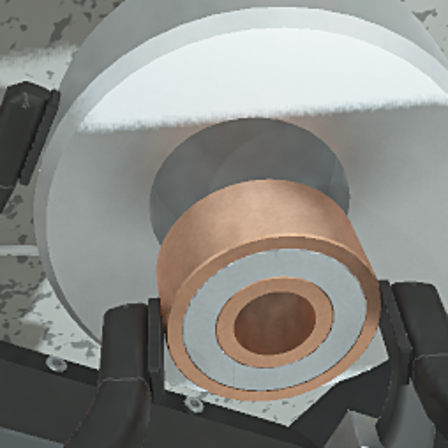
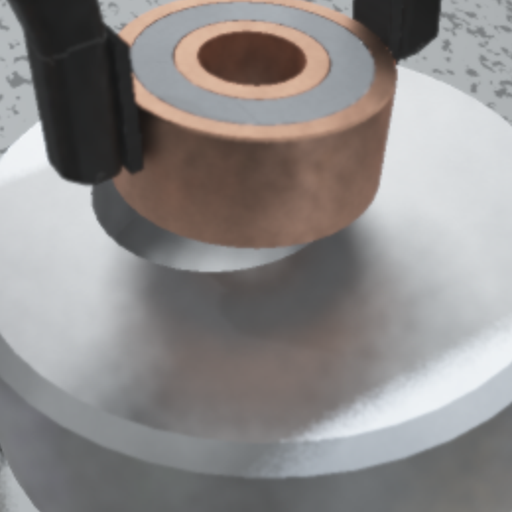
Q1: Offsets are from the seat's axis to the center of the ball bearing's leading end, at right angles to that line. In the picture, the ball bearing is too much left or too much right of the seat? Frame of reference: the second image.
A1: Too much right
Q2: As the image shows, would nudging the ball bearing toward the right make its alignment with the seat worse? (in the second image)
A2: Yes
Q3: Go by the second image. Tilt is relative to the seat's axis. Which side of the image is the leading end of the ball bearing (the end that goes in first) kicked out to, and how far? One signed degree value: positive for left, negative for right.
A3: 5.4°
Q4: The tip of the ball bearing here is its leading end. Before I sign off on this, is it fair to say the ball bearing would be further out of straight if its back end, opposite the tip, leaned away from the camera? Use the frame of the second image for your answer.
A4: Yes
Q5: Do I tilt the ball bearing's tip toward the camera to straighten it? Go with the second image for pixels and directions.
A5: No.
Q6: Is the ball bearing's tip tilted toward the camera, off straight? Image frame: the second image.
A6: Yes.
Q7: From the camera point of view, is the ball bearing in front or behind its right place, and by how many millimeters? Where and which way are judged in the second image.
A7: In front, 5 mm
